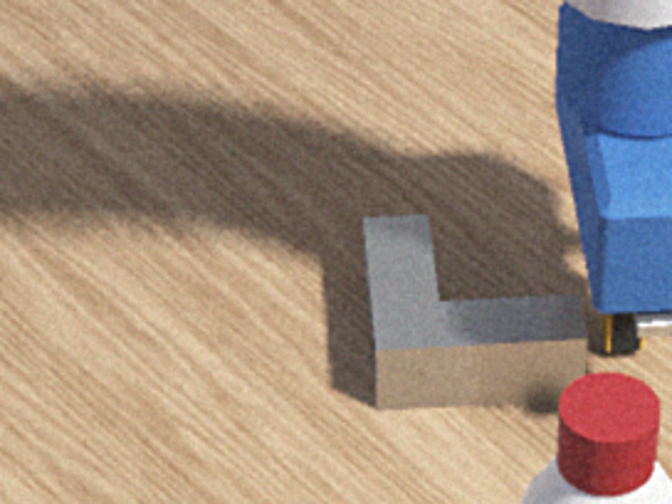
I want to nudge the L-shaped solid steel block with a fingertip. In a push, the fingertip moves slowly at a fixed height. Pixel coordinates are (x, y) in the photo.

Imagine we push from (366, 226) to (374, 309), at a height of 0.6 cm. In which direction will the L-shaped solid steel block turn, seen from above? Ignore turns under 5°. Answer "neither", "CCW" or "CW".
CCW
